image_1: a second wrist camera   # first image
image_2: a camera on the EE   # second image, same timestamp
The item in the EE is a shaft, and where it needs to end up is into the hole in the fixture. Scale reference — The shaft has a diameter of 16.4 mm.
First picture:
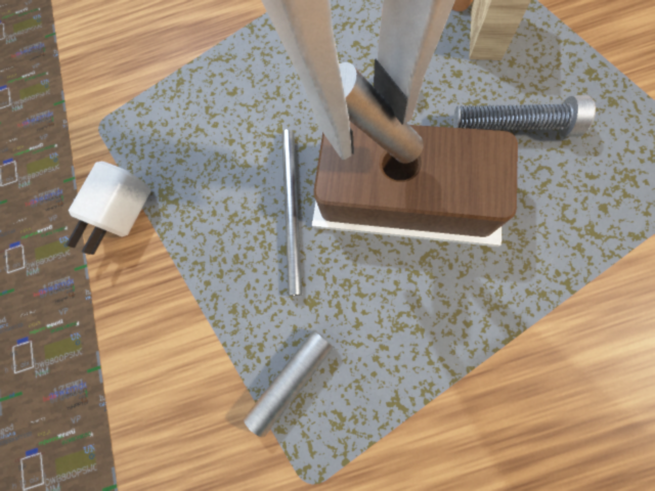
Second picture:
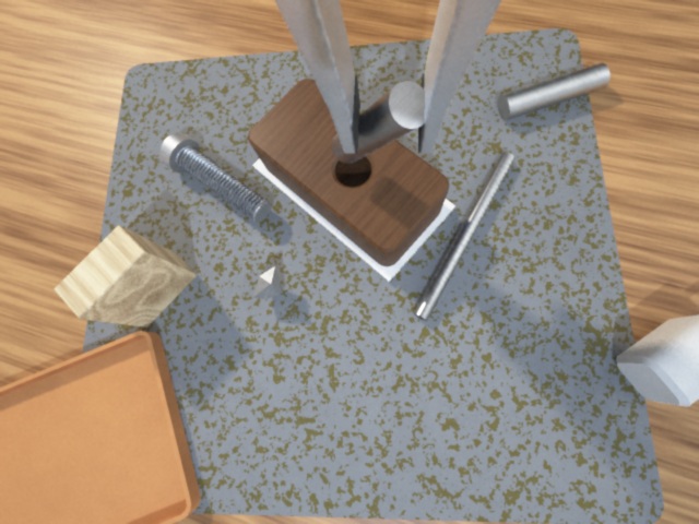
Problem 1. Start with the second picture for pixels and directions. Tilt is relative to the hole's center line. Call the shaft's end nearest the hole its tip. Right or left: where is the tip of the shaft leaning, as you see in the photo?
left
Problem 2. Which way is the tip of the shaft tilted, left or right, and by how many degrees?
Left, 22 degrees
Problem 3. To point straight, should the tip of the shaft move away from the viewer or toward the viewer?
toward
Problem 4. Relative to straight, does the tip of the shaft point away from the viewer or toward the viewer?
away
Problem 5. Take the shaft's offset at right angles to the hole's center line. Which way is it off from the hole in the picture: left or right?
Left
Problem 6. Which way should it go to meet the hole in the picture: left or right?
Right
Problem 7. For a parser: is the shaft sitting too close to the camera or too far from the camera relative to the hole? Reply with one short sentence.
It is too far from the camera.
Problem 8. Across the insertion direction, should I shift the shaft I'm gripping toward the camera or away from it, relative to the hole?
I should shift it toward the camera.
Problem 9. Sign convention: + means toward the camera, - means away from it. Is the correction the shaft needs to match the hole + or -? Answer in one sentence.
The correction is +.
